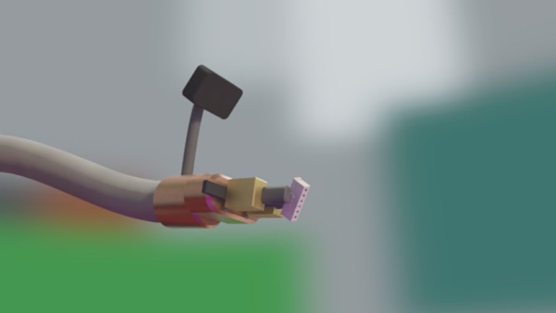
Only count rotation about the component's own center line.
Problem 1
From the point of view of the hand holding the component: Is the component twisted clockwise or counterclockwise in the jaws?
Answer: Clockwise
